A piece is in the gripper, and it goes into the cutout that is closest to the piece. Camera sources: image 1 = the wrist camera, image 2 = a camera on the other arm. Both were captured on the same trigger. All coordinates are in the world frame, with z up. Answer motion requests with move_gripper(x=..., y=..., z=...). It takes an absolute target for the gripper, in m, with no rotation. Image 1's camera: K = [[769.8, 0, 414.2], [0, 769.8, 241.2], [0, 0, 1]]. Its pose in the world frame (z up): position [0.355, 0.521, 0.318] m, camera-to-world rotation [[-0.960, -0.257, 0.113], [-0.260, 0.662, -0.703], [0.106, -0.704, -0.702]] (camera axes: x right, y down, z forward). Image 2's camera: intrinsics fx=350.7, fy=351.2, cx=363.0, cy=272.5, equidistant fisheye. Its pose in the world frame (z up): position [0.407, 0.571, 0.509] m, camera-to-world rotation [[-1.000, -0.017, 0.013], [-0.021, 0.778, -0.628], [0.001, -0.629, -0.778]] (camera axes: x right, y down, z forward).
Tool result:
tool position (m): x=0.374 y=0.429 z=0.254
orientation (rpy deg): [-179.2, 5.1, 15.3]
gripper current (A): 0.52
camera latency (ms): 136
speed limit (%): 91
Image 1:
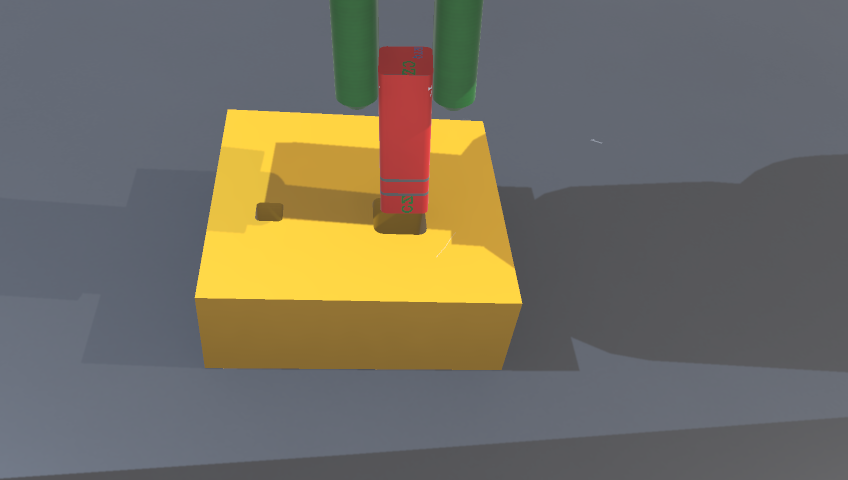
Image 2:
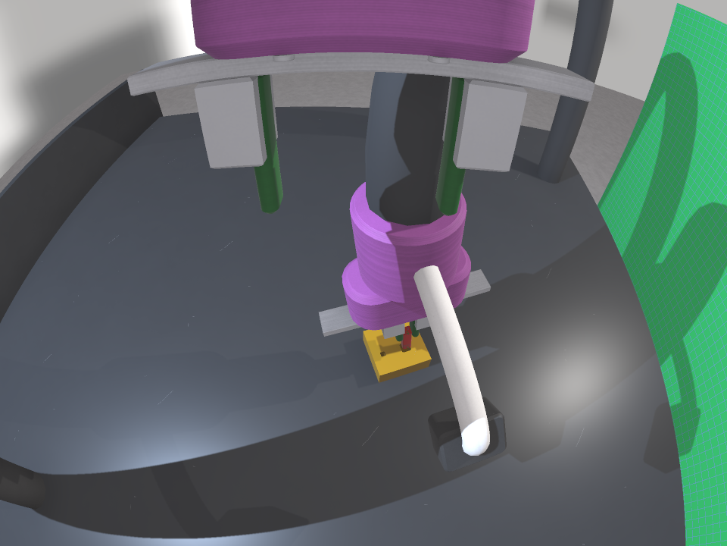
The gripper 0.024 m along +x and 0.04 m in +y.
move_gripper(x=0.398, y=0.469, z=0.254)
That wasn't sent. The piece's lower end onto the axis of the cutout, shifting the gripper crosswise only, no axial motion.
move_gripper(x=0.374, y=0.430, z=0.254)
